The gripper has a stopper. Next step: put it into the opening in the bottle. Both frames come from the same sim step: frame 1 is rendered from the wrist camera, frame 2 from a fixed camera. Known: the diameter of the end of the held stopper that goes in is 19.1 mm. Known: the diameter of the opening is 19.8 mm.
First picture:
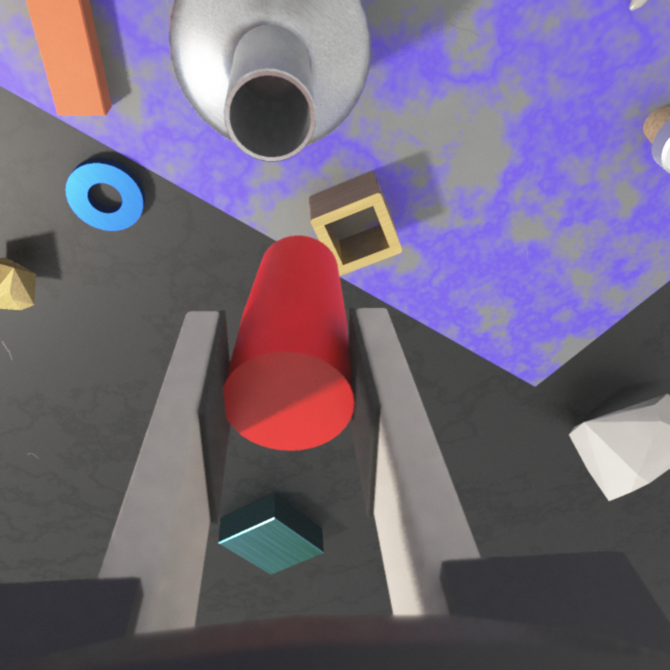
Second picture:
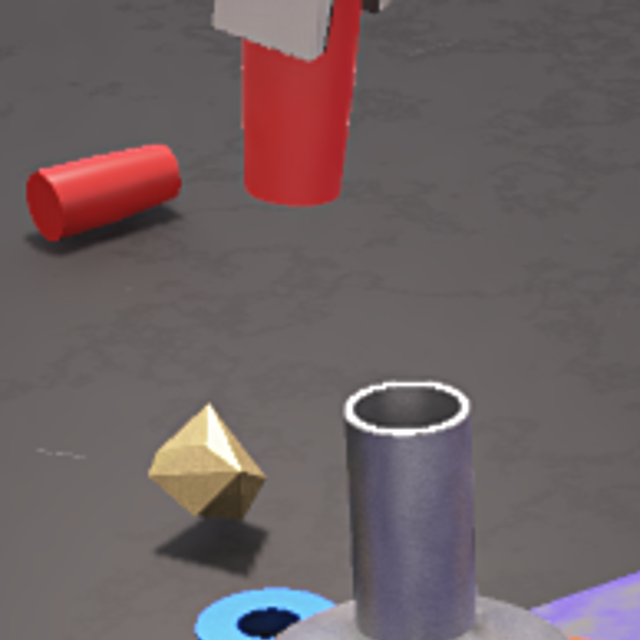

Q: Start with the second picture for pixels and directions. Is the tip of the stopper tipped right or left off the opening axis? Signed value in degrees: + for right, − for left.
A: -6.0

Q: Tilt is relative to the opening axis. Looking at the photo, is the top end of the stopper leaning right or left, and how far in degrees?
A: Right, 6.0°

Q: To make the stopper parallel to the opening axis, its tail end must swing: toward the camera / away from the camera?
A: Toward

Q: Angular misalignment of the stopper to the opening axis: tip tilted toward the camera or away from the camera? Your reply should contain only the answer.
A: Toward

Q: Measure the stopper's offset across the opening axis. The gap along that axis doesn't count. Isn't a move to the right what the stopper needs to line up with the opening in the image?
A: Yes

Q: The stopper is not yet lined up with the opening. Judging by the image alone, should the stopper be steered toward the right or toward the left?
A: Toward the right

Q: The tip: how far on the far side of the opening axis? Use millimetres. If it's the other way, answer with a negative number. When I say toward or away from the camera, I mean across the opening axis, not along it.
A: +2.1
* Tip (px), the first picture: (299, 270)
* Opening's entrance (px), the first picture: (270, 118)
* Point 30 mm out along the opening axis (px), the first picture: (269, 171)
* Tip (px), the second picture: (292, 189)
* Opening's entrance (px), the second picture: (407, 407)
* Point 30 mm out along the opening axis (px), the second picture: (400, 248)
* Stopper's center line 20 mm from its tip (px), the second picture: (298, 75)
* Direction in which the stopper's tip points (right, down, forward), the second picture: [-0.08, 0.87, 0.49]
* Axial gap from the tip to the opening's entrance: 40.6 mm
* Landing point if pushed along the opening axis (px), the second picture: (305, 406)
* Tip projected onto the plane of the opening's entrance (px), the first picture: (295, 184)
